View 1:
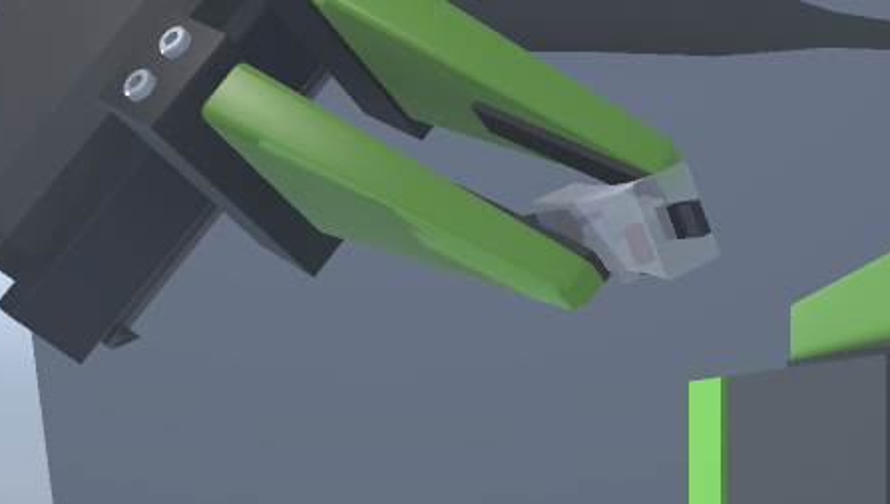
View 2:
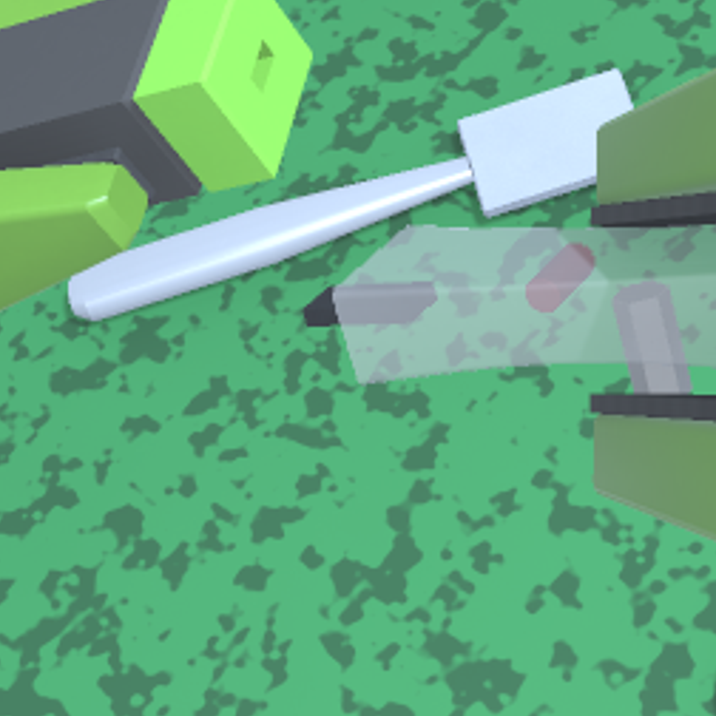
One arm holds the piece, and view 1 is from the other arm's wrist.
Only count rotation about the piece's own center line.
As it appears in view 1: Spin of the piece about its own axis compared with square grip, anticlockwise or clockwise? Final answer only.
clockwise
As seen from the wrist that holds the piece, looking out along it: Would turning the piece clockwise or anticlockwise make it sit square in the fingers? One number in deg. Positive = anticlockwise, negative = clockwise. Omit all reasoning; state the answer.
-27.1
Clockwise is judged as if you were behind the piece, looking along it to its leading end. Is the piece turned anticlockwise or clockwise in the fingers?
anticlockwise
